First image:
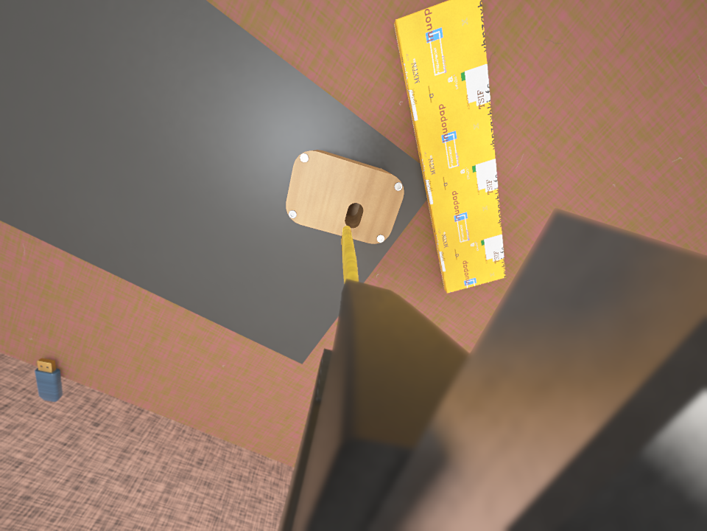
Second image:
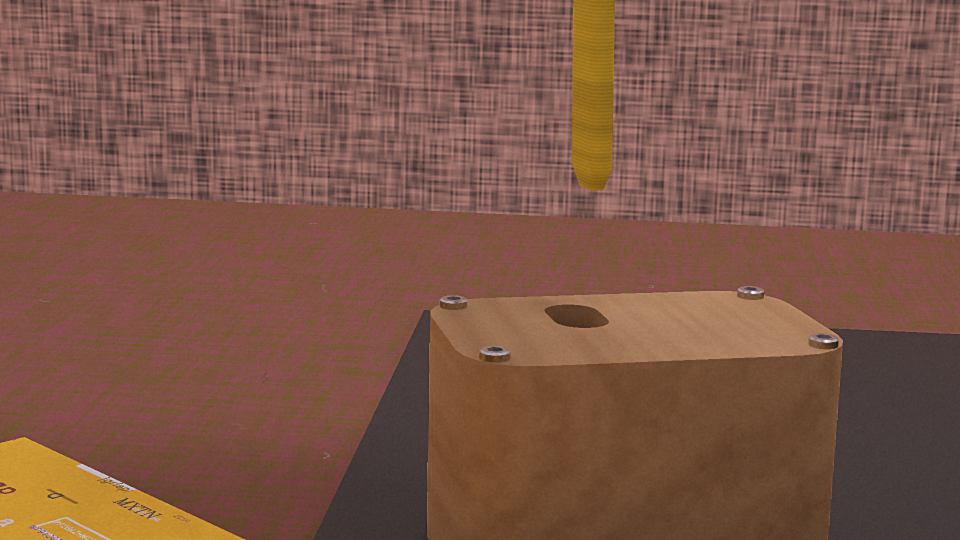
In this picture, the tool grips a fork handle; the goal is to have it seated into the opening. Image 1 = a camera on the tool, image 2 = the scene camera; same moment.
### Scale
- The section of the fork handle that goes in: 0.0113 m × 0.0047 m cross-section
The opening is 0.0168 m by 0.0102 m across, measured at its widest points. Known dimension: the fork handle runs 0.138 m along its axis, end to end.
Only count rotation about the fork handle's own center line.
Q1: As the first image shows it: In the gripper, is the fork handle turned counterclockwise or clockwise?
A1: counterclockwise
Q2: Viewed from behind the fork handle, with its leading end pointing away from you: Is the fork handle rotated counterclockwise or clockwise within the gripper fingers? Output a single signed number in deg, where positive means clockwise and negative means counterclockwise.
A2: -9
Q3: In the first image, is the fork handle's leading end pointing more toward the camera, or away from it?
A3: away
